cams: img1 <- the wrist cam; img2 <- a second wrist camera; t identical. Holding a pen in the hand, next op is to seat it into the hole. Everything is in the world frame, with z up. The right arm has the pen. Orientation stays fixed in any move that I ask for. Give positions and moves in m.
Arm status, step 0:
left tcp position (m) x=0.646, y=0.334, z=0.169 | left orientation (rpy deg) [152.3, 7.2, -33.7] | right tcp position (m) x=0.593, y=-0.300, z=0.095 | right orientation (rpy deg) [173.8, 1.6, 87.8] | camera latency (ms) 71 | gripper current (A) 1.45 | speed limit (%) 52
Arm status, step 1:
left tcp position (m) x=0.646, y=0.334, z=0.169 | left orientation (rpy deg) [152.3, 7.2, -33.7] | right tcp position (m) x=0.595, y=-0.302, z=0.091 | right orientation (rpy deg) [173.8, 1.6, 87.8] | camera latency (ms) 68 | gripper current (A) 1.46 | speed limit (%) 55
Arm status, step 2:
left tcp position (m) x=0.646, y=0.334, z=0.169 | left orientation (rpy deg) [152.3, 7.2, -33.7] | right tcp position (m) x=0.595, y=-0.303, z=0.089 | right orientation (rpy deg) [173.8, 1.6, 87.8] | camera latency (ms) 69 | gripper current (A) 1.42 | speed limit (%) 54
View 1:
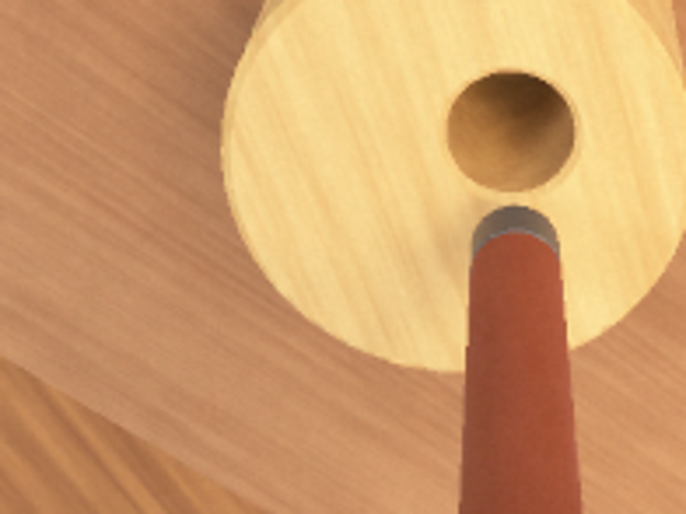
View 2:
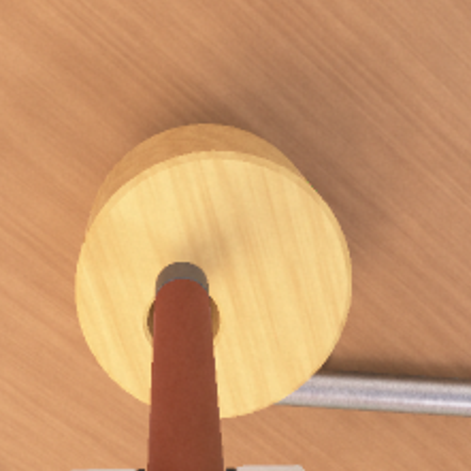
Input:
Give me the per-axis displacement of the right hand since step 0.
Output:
x=0.002, y=-0.003, z=-0.006
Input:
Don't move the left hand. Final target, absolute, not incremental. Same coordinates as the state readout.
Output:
x=0.646, y=0.334, z=0.169
